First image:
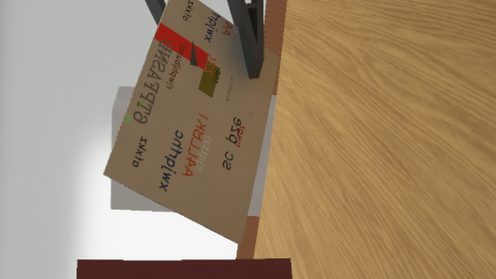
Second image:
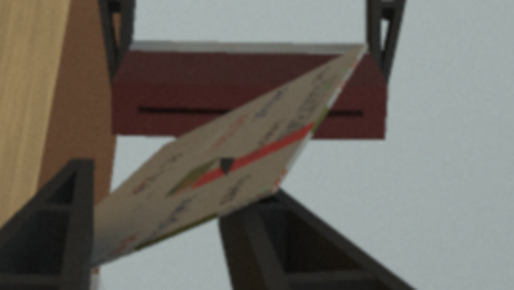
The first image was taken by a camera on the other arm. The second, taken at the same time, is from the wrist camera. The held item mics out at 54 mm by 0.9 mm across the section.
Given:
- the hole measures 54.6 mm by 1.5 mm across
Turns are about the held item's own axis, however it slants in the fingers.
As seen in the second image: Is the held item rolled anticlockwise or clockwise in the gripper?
anticlockwise
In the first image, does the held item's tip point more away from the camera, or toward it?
toward
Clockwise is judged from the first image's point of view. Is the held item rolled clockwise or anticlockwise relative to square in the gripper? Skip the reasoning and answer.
clockwise
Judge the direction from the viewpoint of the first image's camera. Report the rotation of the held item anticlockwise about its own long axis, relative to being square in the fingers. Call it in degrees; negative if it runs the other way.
-32
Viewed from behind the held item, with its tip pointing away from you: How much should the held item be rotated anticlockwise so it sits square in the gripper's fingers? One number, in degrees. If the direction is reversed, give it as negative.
-32
